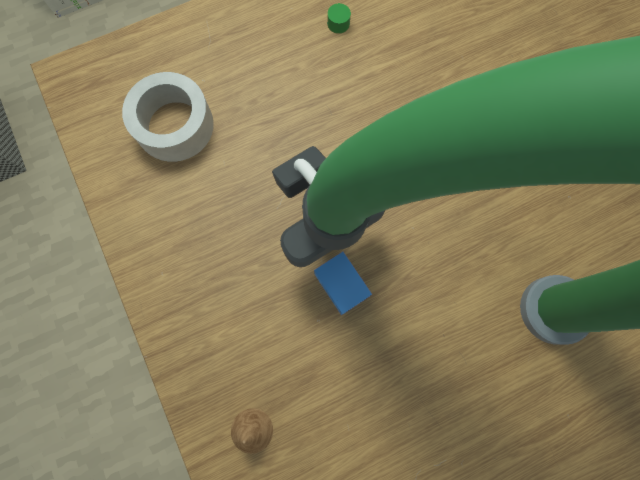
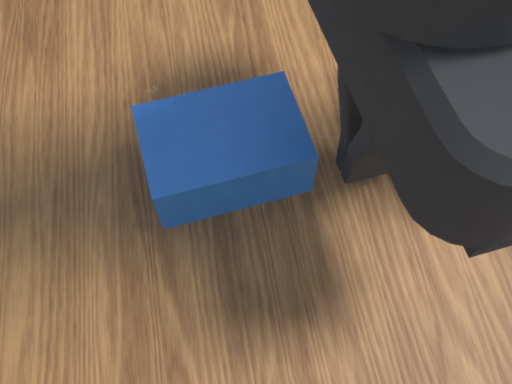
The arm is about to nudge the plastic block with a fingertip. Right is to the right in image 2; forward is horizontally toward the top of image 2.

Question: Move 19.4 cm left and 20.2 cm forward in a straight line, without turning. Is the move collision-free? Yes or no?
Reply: No
